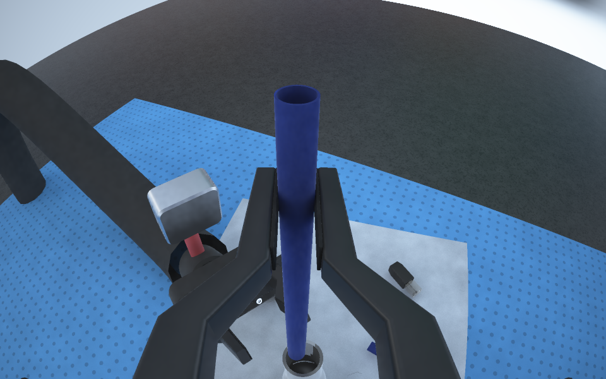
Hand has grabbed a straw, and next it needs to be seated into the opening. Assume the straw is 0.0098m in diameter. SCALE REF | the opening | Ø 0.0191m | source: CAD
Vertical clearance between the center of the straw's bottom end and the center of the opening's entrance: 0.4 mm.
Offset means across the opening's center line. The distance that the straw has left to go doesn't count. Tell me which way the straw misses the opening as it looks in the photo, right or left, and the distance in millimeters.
Left, 3 millimeters
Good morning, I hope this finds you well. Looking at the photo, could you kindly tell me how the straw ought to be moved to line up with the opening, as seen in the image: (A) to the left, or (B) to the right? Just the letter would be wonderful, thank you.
B
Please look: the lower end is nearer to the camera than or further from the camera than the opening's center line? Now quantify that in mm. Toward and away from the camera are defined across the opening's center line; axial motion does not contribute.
Further, 4 mm
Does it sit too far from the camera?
Yes.
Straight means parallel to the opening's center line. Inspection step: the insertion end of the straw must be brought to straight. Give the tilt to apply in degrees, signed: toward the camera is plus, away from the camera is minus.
-2°
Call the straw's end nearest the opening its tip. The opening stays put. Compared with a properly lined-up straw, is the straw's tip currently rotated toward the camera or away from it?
The tip is rotated 2° toward the camera.
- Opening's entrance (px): (302, 357)
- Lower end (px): (296, 352)
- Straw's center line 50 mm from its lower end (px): (296, 315)
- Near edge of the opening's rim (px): (304, 373)
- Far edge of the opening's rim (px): (301, 342)
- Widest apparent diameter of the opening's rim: 34 px
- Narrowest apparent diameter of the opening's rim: 31 px
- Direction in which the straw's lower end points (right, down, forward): [-0.02, 0.73, 0.68]
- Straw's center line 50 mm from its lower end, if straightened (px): (292, 318)
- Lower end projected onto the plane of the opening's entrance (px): (296, 352)
